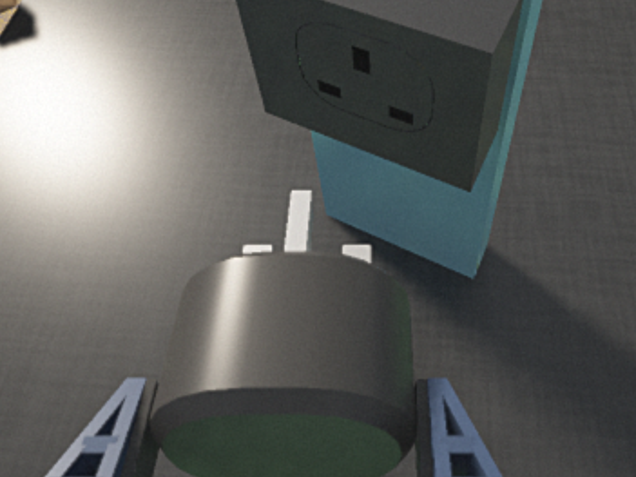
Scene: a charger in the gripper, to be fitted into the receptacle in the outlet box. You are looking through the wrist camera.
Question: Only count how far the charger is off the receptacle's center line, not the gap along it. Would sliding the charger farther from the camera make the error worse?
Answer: No

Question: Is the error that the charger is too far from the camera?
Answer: No

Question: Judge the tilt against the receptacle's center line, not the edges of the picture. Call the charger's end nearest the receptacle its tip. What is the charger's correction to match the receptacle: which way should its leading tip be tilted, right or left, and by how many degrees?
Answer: Right, 21 degrees

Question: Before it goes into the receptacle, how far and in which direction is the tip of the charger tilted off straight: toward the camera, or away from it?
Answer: 19° away from the camera

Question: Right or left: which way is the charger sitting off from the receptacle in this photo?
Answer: right
